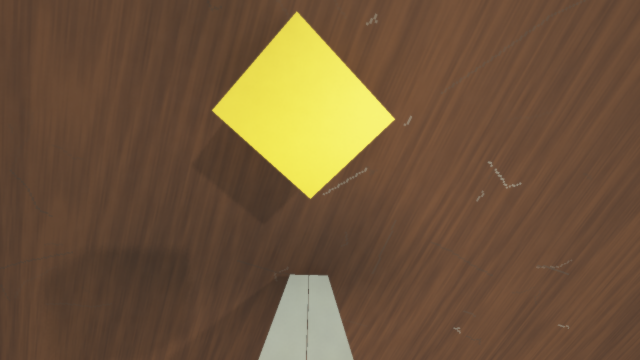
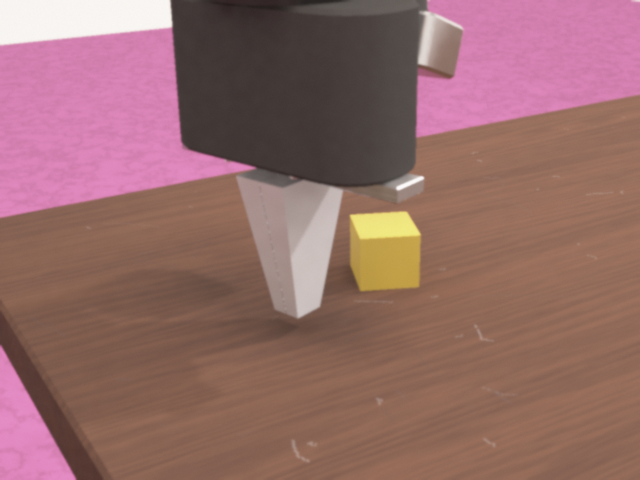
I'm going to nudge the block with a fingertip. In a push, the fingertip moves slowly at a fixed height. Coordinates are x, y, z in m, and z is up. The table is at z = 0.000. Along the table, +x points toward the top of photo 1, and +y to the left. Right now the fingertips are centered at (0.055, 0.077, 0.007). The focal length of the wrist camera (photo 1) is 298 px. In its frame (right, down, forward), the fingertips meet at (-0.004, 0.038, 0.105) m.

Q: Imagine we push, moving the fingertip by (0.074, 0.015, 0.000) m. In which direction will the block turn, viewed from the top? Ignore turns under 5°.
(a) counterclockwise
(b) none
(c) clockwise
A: c
